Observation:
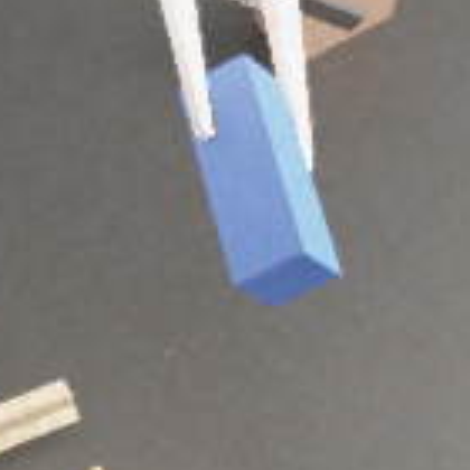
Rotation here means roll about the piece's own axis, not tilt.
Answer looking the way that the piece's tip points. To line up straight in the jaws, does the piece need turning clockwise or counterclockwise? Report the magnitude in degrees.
Clockwise, 24 degrees
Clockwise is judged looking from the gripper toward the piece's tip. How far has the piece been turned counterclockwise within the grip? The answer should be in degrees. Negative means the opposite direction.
24
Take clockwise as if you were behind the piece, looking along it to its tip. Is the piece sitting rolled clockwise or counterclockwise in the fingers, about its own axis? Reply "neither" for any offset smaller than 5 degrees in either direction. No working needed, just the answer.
Counterclockwise
